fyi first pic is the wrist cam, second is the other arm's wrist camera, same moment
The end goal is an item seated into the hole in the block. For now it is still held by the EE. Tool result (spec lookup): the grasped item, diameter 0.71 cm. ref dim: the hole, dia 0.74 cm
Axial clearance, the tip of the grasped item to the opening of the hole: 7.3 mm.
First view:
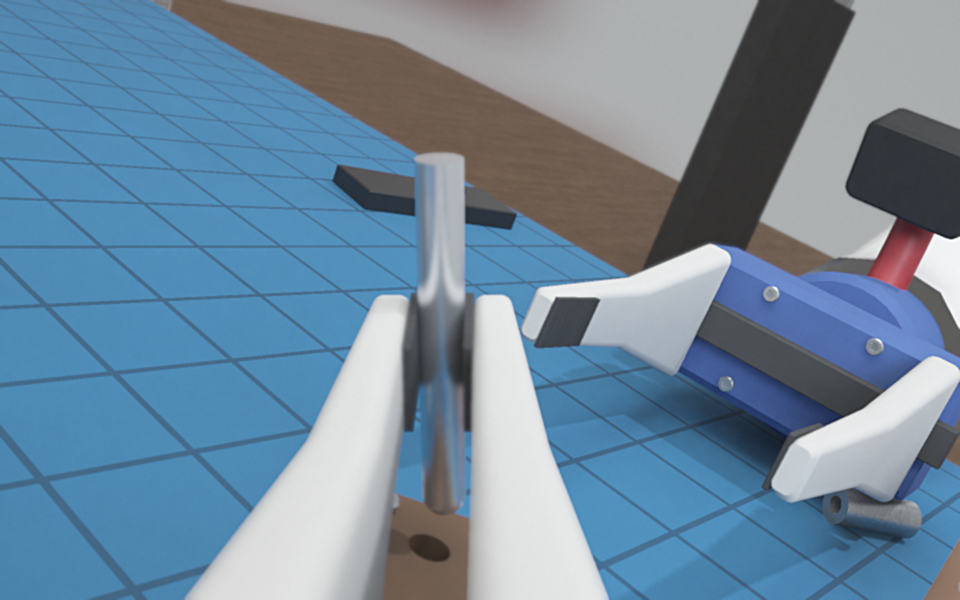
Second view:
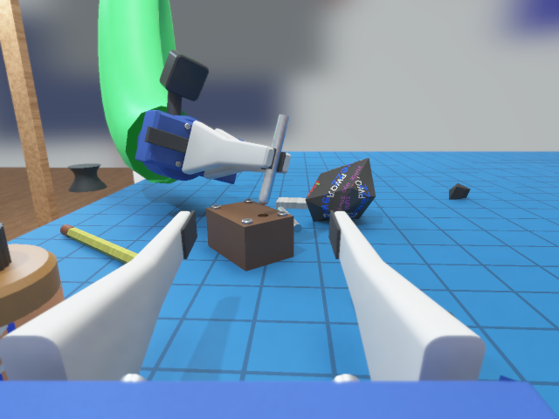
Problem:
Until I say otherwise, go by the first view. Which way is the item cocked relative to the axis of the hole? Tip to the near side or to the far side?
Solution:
Far side
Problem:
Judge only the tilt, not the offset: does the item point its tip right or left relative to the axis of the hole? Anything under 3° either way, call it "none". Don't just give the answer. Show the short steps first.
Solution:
Tip at [444, 511]
50 mm back along its center line: [440, 215]
If it were straight, that would be at [554, 232]
The difference has a component of 111.9 px left
At about 6.85 px/mm, that's 111.9 / 6.85 = 16.3 mm
Its back end leans asin(16.3 / 50) = 19° that way, so its tip points right
Final answer: Right
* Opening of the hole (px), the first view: [429, 547]
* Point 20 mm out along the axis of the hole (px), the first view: [469, 445]
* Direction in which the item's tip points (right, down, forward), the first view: [0.00, 0.93, 0.36]
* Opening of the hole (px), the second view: [263, 215]
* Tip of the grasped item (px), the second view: [262, 204]
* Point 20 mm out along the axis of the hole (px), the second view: [262, 185]
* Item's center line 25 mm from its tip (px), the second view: [271, 167]
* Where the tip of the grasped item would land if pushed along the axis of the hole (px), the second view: [262, 215]
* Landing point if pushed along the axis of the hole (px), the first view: [430, 548]
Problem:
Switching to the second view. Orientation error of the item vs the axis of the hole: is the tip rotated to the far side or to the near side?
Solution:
Near side
